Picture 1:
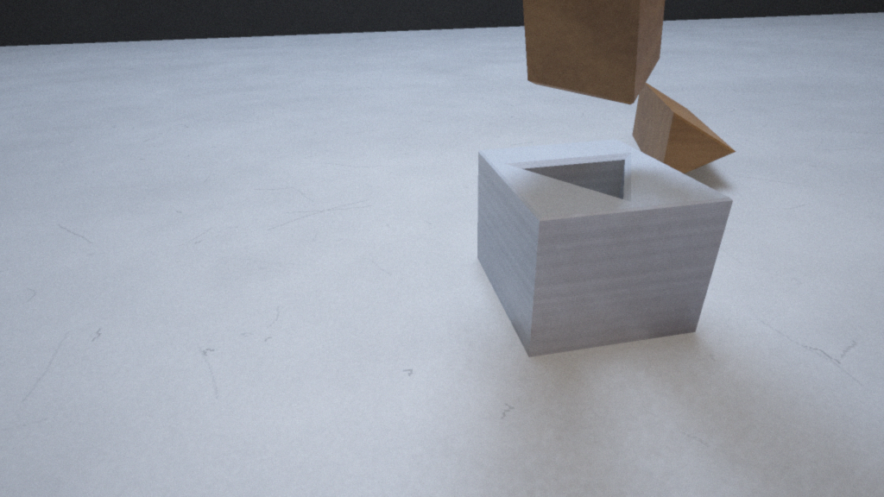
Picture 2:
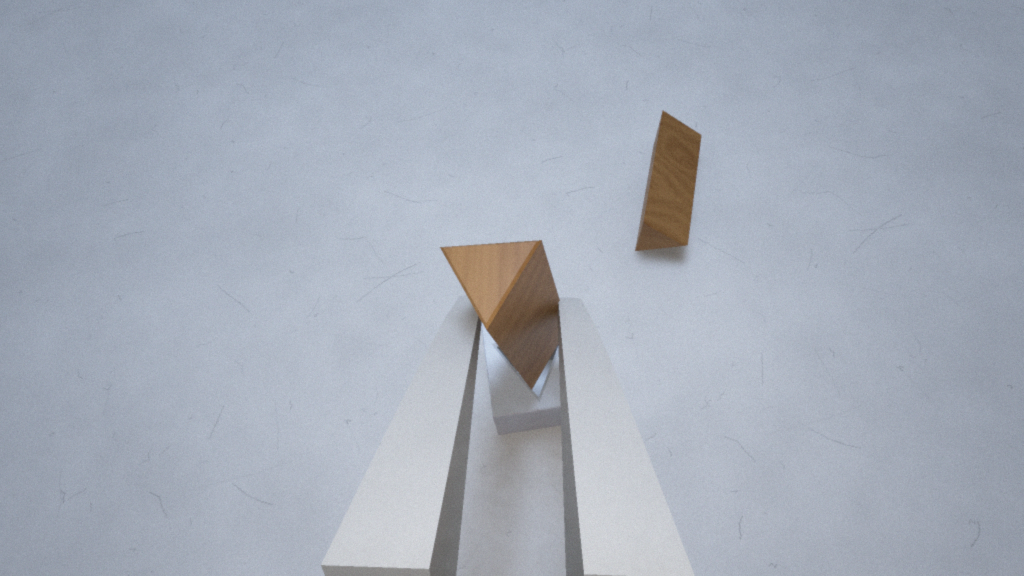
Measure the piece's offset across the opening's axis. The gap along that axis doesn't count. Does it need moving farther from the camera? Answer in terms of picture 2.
Yes.
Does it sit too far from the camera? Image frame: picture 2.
No.
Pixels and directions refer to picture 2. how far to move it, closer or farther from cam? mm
farther, 2.6 mm
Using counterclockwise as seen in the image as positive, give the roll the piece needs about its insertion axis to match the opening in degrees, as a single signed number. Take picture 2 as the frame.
9.9
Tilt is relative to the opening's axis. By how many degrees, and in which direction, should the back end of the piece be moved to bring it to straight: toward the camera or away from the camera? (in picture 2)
4.9°, away from the camera
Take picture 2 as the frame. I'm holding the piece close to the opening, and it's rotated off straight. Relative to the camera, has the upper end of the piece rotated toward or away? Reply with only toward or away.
toward
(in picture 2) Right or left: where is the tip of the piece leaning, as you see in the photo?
right
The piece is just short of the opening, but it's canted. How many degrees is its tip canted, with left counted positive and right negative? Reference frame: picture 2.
-8.0°
